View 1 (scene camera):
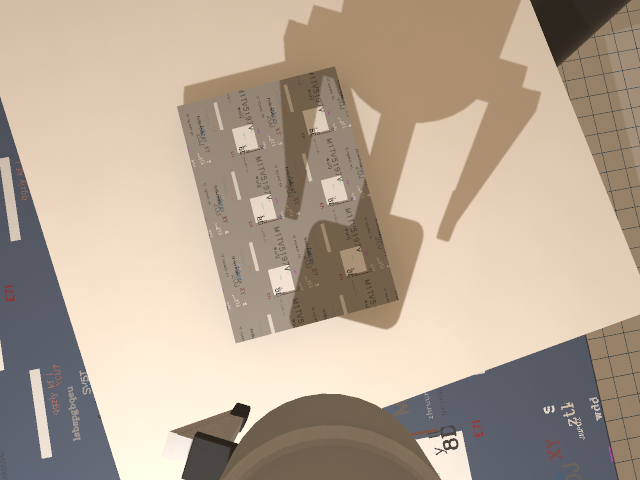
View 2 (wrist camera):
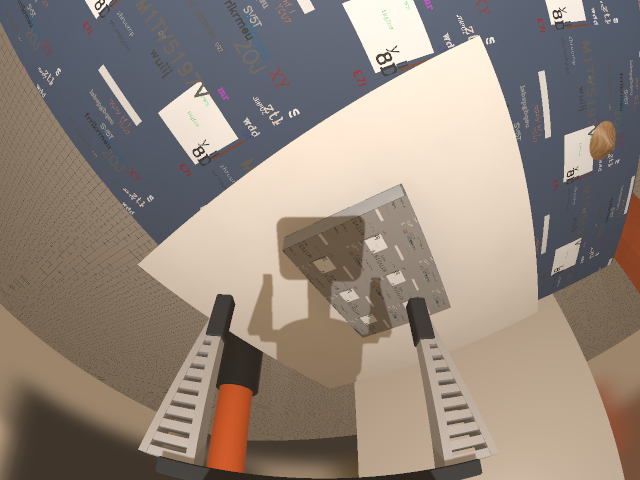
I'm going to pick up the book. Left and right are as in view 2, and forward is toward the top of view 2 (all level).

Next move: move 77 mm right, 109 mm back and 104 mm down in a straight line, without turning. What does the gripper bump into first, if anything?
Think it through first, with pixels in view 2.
Path of the gripper's tip: (321, 302) to (400, 284)
Height above the table: 138 mm to 34 mm
Nothing is in the way.
Answer: Nothing
